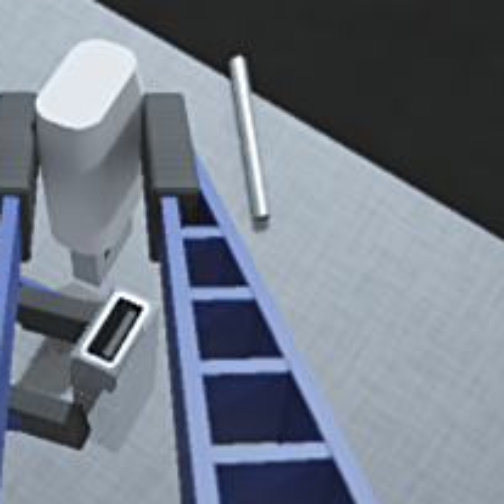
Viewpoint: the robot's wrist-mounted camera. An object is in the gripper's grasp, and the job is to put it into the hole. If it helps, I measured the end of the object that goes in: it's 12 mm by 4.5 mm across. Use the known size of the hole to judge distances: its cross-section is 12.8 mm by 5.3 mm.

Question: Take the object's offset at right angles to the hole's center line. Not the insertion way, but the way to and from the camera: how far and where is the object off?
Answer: 2.2 mm too far from the camera
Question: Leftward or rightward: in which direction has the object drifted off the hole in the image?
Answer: Leftward
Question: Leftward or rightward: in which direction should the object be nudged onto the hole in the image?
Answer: Rightward
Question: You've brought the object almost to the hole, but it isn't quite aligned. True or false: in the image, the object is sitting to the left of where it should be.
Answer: True
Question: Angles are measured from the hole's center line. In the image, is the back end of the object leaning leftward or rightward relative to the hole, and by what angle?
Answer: Leftward, 2°
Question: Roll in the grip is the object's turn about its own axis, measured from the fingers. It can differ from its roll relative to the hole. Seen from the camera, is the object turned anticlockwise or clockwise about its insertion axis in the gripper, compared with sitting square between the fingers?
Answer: Clockwise
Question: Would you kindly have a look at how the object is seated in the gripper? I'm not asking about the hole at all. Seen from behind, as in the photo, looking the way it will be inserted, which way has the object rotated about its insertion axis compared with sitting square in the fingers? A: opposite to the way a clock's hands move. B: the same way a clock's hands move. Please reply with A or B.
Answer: B
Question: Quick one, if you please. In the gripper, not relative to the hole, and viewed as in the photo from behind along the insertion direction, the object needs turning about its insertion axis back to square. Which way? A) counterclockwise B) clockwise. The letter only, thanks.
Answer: A
